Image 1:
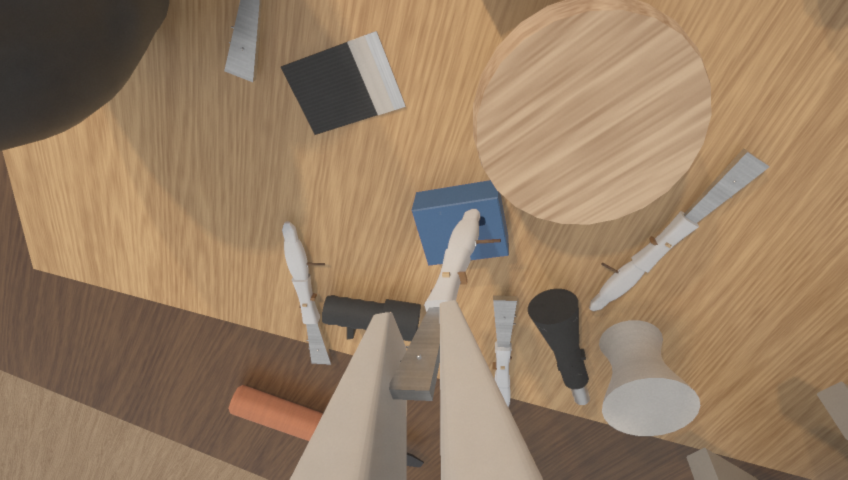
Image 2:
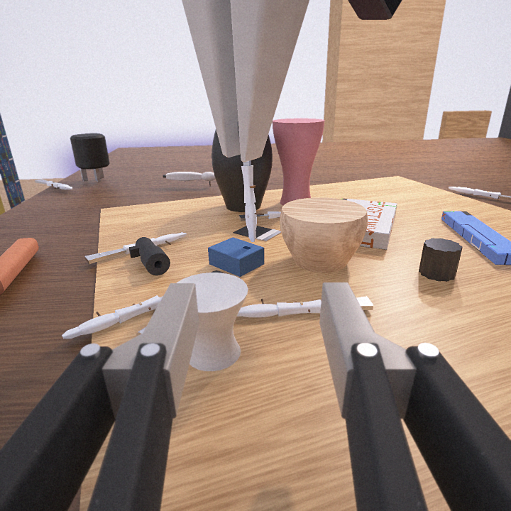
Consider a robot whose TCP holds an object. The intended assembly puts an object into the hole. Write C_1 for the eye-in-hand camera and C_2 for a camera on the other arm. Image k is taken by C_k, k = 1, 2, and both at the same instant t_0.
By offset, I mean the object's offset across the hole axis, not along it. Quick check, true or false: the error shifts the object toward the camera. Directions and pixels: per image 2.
False
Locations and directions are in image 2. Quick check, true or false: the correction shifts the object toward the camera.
True
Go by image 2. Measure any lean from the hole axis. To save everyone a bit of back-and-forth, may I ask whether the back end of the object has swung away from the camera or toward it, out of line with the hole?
Away
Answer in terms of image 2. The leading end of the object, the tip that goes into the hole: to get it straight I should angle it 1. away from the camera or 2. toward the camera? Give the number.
1
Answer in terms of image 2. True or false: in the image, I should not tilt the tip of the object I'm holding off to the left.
False
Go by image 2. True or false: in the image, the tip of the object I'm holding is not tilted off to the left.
True
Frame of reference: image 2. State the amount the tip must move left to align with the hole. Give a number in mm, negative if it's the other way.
4.2
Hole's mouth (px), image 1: (477, 221)
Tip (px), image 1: (473, 210)
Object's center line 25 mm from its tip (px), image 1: (459, 251)
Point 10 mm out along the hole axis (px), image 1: (476, 238)
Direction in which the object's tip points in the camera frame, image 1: [0.25, -0.53, 0.81]
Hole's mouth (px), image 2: (246, 247)
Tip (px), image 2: (252, 241)
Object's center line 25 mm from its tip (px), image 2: (250, 206)
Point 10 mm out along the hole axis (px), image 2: (246, 234)
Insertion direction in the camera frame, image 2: [0.02, 0.91, 0.42]
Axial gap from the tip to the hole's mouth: 2.5 mm
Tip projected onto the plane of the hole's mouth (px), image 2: (252, 245)
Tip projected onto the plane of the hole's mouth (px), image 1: (474, 206)
